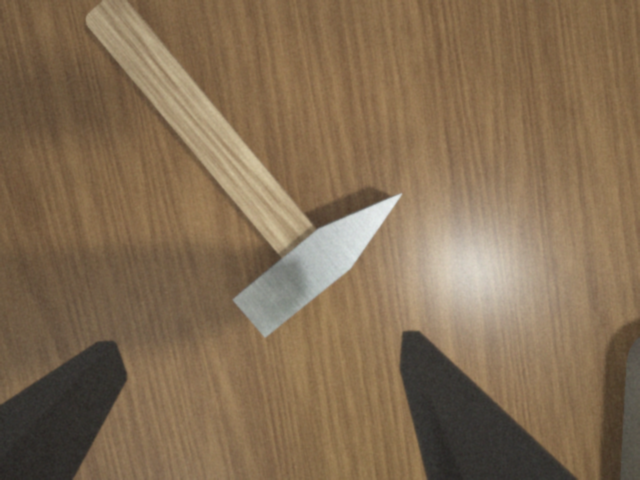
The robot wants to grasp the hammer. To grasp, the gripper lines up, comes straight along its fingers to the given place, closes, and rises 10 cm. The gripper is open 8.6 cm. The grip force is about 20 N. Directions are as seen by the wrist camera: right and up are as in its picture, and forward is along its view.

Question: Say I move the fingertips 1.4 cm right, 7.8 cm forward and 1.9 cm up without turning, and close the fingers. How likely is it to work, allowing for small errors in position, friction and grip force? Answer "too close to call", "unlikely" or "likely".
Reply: likely
